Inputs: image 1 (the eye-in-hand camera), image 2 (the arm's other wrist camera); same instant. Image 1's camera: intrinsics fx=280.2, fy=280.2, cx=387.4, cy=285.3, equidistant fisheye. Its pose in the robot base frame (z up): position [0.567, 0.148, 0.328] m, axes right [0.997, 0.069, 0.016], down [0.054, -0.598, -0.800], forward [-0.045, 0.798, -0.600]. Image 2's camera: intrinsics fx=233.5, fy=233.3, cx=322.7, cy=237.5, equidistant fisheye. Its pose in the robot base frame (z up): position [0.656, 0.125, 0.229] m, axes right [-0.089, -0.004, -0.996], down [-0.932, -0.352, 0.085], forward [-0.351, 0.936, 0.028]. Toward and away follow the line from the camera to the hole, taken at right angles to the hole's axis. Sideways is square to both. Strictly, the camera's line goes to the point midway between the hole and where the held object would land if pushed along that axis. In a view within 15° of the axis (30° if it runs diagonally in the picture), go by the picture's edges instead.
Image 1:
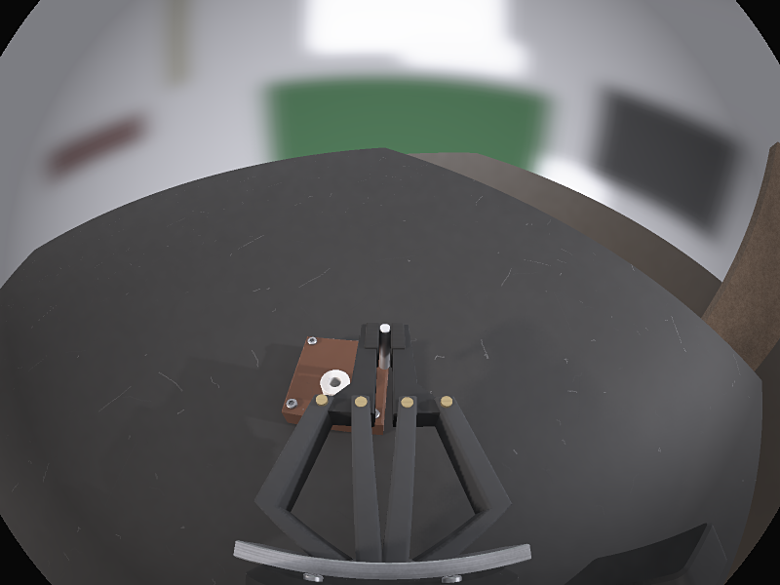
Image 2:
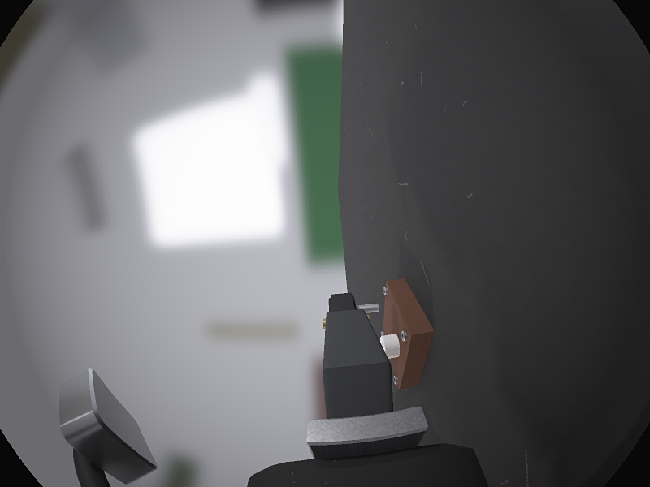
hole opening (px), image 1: (334, 381)
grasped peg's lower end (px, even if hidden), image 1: (384, 365)
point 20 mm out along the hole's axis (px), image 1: (329, 358)
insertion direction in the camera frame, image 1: [-0.02, 0.80, 0.60]
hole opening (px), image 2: (382, 347)
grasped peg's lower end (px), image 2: (378, 307)
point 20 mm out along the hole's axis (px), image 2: (352, 351)
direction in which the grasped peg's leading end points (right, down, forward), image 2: [1.00, -0.08, -0.03]
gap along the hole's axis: 1.6 mm
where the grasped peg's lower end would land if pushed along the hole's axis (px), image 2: (380, 307)
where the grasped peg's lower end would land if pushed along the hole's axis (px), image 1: (384, 367)
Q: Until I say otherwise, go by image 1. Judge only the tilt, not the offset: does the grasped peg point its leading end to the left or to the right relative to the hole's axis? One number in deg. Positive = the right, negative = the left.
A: 0
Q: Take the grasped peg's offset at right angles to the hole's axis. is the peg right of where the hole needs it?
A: yes
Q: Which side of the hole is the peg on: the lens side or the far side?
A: the far side
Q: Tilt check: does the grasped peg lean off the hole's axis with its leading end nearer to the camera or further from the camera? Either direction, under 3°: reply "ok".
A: ok
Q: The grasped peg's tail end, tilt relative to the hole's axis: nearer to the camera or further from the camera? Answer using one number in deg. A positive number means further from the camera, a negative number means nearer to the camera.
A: 0
